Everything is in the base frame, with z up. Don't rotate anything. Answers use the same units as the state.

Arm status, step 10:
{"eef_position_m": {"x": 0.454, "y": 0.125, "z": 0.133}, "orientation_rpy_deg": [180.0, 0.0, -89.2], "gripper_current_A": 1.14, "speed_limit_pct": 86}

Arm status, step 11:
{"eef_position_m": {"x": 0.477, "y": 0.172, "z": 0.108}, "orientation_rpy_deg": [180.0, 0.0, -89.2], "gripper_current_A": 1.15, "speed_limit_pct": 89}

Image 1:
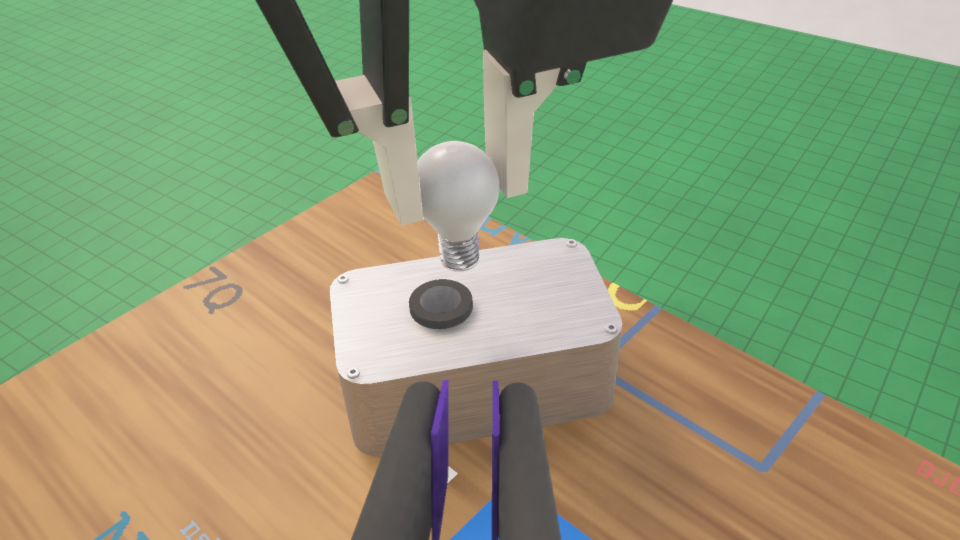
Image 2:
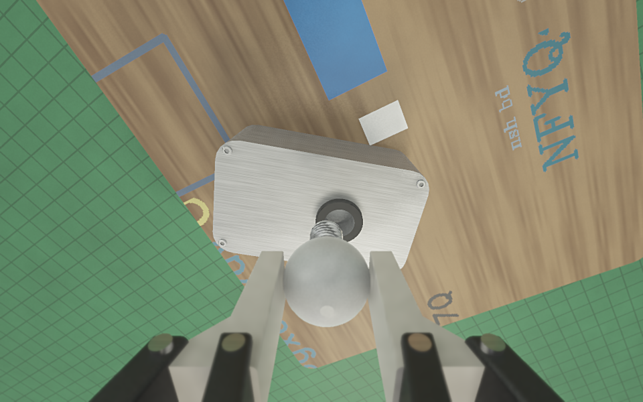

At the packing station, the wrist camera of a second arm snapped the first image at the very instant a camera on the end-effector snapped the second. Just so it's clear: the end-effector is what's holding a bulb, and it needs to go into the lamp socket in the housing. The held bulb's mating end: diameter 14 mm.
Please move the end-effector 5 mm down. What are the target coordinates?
{"x": 0.477, "y": 0.172, "z": 0.103}

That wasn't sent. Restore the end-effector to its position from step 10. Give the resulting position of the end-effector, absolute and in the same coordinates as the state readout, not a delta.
{"x": 0.454, "y": 0.125, "z": 0.133}
